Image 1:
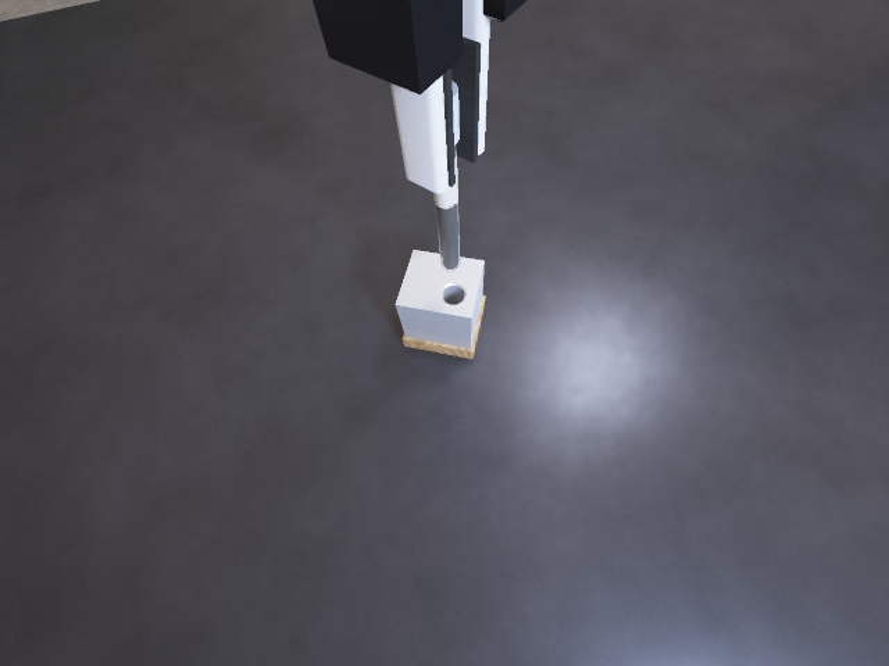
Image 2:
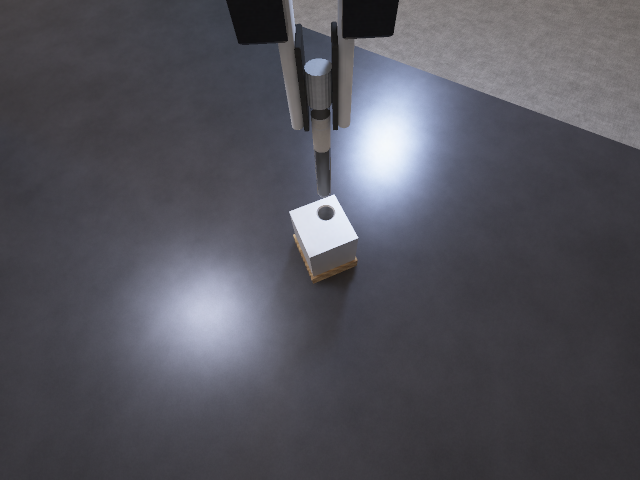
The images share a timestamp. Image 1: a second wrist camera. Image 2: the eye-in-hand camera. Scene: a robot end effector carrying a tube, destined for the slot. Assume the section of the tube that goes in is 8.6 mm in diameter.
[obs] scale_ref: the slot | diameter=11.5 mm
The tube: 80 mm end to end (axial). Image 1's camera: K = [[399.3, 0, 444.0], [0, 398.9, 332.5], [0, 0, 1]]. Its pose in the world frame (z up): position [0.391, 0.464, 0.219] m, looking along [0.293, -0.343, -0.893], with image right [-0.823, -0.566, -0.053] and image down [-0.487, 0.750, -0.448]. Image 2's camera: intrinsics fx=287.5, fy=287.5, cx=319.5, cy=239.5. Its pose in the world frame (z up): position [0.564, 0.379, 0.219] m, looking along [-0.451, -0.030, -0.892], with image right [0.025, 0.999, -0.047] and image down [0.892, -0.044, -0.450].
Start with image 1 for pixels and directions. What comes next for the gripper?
It's lined up and straight, so push it straight in.
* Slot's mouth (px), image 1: (453, 294)
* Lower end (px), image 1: (450, 264)
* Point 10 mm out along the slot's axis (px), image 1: (452, 282)
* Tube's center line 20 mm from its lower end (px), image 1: (448, 235)
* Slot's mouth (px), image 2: (325, 212)
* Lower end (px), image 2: (324, 192)
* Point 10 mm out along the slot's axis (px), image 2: (325, 204)
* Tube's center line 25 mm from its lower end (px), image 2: (322, 165)
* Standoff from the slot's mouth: 2.42 cm
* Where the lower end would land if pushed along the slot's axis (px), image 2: (325, 213)
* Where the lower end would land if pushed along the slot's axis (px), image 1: (452, 293)
